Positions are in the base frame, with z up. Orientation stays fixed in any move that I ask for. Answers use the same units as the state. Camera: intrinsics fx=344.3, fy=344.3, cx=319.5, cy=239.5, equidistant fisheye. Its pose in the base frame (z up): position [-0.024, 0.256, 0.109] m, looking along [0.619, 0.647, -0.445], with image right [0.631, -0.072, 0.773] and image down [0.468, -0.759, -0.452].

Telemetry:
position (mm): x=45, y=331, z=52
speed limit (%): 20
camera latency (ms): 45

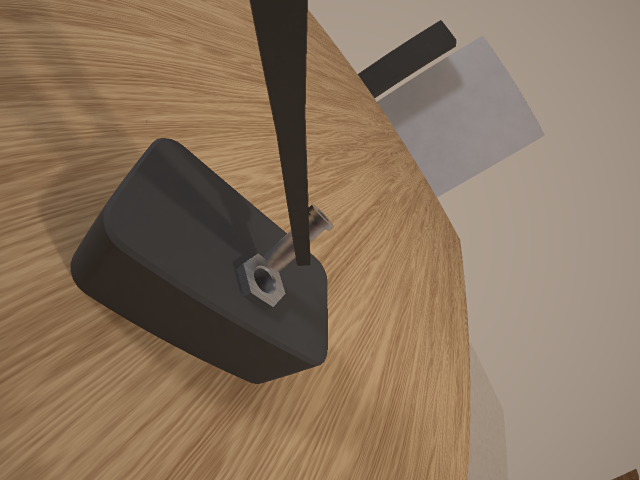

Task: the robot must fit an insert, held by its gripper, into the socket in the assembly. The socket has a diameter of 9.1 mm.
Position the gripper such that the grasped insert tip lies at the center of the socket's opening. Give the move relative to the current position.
x=0, y=-5, z=-3
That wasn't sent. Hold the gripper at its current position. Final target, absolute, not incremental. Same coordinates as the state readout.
x=45, y=331, z=52
